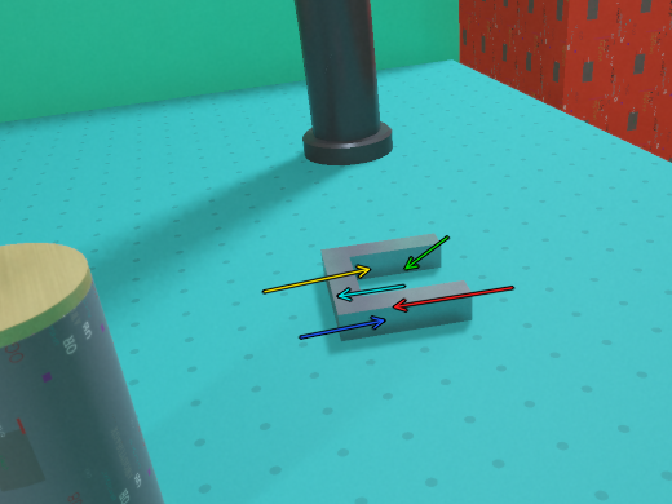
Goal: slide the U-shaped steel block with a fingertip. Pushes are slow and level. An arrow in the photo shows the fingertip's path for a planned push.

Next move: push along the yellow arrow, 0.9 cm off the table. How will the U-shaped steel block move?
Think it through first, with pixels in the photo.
The push goes from (264, 291) to (368, 269).
In the photo, it goes mostly right.
The center of mass is at (379, 284).
The push's line passes above the center of mass.
Pushing right, above the center of mass, turns it clockwise.
Answer: It slides, and turns clockwise by about 20° (seen from above).
